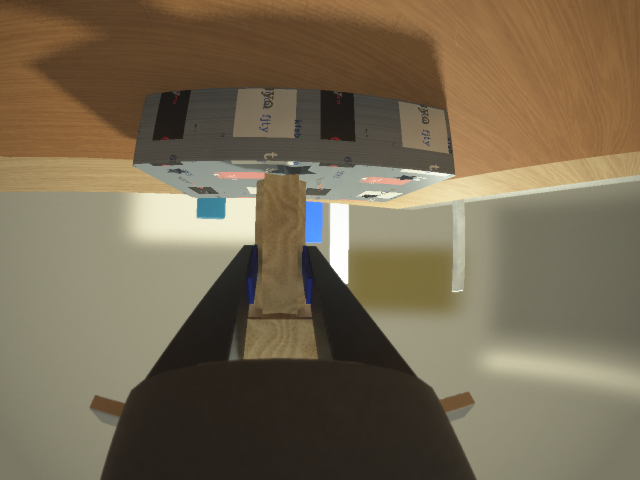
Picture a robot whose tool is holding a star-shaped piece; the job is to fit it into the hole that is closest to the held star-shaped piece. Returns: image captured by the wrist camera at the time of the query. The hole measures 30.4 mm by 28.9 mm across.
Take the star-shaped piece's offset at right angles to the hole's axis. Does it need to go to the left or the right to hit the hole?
right
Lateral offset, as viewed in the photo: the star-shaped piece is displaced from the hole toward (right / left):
Left
